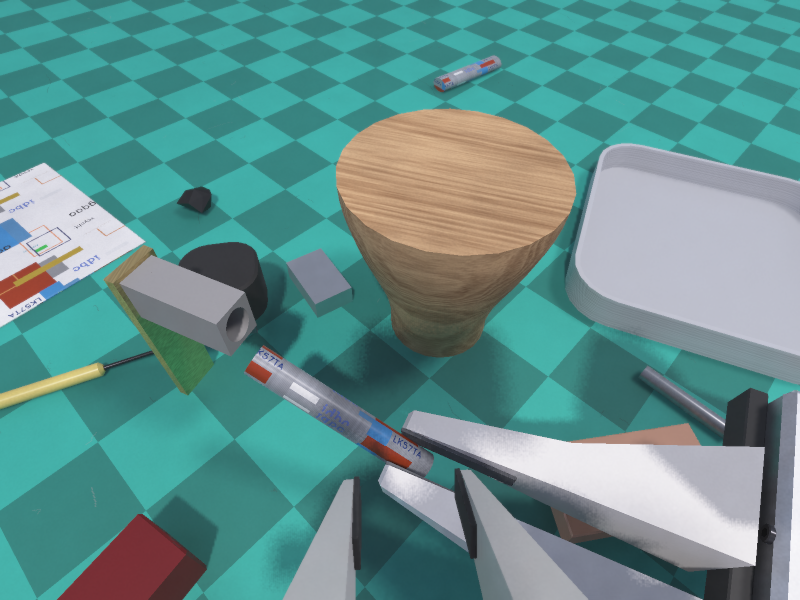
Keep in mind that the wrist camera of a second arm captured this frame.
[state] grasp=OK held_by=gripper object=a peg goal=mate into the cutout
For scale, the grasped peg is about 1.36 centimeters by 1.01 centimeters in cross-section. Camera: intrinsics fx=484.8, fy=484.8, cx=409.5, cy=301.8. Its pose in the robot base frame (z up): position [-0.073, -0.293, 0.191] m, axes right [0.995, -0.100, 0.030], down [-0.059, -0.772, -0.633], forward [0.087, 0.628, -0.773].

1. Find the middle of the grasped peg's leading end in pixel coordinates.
(253, 359)
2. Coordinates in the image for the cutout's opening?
(237, 324)
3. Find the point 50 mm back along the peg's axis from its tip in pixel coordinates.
(387, 444)
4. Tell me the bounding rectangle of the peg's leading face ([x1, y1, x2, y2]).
[243, 345, 263, 373]
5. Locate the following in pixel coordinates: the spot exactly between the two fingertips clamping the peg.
(394, 448)
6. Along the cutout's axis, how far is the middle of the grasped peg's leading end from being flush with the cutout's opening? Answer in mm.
12.7 mm
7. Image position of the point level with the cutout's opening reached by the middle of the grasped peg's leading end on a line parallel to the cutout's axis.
(220, 344)
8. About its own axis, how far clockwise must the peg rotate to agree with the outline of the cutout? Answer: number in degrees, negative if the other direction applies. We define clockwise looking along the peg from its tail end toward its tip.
9
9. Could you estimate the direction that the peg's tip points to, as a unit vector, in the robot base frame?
[-0.79, 0.43, 0.44]
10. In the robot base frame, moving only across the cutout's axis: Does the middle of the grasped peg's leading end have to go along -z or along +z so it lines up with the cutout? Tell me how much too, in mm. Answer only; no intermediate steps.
-z, 0.4 mm
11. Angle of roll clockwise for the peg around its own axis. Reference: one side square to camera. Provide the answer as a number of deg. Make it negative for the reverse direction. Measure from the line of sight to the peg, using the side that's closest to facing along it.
12
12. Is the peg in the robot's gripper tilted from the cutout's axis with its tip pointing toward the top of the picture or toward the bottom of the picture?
up
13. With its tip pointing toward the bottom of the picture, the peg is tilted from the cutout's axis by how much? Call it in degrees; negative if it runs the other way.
-10
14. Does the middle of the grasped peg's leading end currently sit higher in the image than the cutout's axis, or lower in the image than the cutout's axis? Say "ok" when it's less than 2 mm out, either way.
lower
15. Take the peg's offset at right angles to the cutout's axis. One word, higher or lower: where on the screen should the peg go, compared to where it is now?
higher
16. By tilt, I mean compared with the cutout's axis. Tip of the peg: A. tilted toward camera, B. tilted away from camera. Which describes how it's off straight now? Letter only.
A
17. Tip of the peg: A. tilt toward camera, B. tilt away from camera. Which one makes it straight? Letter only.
B
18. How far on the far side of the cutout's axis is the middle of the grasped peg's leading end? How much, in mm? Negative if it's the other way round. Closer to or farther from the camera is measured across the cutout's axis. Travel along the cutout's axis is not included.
-4.1
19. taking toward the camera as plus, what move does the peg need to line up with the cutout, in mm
-4.1 mm
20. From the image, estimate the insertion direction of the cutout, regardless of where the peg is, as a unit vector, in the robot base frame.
[-0.87, 0.50, 0.00]
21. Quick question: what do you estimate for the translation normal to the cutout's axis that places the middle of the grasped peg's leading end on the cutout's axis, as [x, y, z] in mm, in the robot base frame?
[4.4, 7.7, -0.4]
